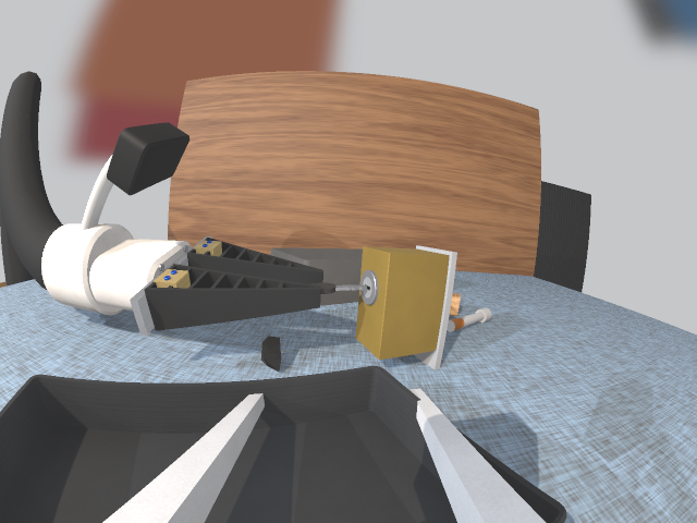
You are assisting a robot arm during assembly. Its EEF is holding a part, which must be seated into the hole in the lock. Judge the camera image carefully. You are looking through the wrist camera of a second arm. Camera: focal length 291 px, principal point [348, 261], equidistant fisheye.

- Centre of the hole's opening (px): [367, 287]
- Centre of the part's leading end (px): [366, 287]
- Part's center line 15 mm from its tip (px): [343, 288]
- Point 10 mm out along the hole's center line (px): [353, 287]
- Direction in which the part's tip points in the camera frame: [1.00, -0.02, 0.02]
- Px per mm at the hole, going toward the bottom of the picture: 1.6
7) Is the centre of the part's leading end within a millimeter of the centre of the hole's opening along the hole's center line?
Yes
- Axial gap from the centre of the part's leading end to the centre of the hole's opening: 1 mm
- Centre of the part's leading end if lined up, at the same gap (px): [366, 287]
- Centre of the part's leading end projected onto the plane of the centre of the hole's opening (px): [367, 287]
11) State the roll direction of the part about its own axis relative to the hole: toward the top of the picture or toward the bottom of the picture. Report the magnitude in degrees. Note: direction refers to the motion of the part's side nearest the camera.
Hard to tell from this view: probably between 33 deg up and 10 deg down. I'd look again from closer, or from another side.
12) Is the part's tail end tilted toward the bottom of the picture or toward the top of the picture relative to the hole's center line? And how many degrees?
0 deg
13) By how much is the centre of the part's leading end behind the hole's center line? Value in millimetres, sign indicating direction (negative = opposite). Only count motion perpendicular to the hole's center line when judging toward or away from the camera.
0
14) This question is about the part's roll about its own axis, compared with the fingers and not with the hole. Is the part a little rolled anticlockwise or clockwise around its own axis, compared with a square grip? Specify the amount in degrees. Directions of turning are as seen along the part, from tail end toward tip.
Unclear from this view: somewhere between 7 deg anticlockwise and 50 deg anticlockwise. A closer look or another angle would help.
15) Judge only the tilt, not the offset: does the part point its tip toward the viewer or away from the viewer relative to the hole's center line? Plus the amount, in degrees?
Toward, 21 deg
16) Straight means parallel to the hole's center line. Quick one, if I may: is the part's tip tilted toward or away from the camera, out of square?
Toward
